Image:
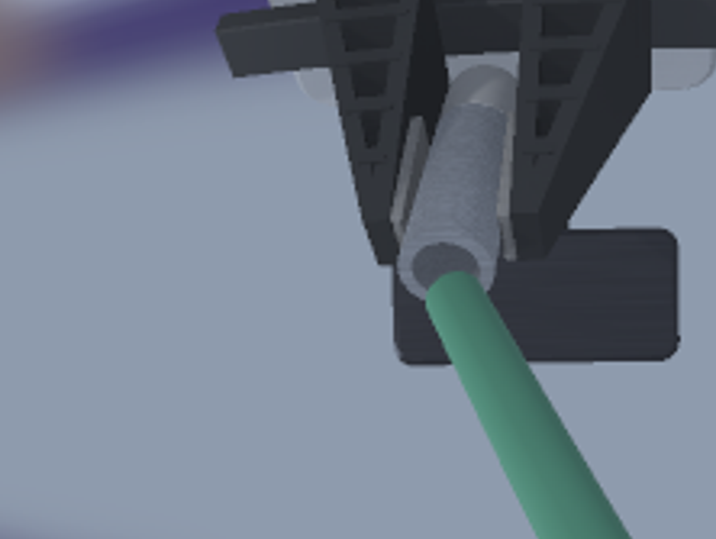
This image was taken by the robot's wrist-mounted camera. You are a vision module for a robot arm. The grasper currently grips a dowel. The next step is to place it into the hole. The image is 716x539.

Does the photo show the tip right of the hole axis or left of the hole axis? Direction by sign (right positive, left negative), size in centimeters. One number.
0.2
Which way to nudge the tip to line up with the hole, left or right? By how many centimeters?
left, 0.2 cm
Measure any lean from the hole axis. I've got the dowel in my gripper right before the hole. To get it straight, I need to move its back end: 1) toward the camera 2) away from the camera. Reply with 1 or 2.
2
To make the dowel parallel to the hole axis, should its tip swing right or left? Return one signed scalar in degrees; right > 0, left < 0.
19.5
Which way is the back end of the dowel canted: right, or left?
It's canted right.
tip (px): [454, 297]
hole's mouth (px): [445, 269]
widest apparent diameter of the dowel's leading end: 59 px
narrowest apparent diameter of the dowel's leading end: 50 px
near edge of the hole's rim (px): [451, 243]
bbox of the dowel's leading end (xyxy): [425, 271, 483, 323]
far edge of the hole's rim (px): [440, 295]
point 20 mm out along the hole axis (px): [423, 375]
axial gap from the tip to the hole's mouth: 0.5 cm
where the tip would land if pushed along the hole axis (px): [459, 272]
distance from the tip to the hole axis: 0.2 cm
